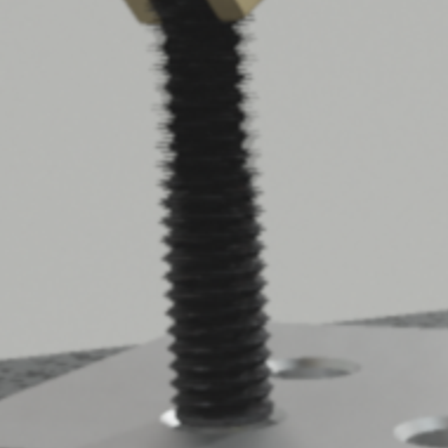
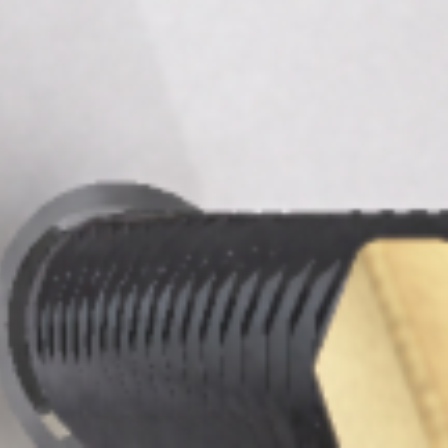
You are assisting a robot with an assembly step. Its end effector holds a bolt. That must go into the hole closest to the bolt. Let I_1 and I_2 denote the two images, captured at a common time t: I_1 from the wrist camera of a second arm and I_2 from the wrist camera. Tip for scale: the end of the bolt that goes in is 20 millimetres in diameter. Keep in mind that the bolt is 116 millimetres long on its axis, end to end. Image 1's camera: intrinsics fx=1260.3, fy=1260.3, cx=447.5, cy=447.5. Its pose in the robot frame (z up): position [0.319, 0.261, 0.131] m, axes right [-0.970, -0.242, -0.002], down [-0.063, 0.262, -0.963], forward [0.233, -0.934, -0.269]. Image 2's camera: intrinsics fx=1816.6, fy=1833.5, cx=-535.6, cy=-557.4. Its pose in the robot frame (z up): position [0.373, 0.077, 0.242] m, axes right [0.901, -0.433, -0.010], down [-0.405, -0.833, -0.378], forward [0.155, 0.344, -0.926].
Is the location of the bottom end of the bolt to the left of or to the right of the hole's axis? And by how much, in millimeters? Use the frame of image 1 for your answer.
0 mm
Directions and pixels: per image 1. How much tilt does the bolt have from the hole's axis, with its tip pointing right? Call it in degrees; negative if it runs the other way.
0
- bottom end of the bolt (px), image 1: (223, 415)
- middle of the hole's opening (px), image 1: (224, 417)
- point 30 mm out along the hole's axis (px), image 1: (216, 261)
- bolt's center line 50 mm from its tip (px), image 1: (208, 150)
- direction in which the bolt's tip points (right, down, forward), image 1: [0.01, 0.96, 0.28]
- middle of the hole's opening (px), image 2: (135, 338)
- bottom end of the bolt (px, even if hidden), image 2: (137, 337)
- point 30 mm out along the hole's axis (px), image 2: (279, 371)
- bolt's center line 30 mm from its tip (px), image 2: (281, 365)
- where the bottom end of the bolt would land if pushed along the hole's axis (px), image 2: (136, 337)
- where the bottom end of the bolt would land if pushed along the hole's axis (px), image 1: (223, 417)
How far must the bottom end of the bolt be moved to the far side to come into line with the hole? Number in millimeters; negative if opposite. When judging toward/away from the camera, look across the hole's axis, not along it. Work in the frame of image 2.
0
